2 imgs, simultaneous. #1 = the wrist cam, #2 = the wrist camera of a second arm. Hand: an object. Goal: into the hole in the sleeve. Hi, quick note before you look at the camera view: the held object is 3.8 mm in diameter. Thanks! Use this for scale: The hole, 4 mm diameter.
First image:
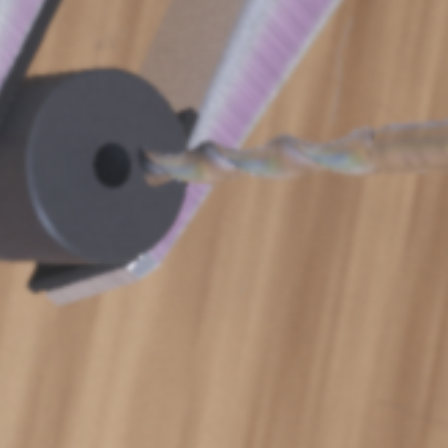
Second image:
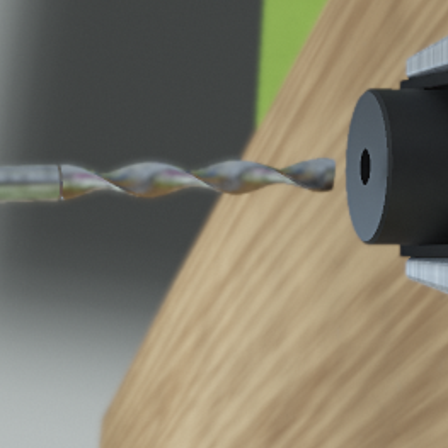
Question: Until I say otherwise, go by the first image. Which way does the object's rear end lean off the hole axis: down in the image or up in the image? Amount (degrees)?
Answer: 1° up

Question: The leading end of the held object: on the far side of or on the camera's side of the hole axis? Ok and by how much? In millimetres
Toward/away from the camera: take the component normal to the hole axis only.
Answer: 1.1 mm to the far side

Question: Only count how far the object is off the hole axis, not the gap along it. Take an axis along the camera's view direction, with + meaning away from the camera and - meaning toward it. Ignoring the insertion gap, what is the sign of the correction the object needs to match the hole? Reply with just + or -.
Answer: -

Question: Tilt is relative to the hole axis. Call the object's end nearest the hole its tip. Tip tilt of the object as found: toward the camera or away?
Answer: As found, the tip is tilted 4° toward the camera.

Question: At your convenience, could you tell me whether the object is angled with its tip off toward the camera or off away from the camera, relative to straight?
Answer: Toward

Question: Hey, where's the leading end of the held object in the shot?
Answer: [148, 165]

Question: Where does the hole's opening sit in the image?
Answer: [112, 165]

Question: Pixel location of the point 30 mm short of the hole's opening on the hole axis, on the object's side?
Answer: [330, 154]

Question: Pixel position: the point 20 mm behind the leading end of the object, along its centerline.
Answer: [304, 155]

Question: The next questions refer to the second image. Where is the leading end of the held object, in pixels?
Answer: [332, 174]

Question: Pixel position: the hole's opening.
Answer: [365, 166]

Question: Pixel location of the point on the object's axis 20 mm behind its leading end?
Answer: [149, 179]

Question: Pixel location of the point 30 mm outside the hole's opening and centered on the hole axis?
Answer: [88, 163]

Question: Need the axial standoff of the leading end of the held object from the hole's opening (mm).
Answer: 3.8

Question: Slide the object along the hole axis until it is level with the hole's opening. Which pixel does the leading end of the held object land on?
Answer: [366, 175]

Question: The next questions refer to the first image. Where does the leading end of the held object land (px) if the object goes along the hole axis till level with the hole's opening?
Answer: [123, 167]
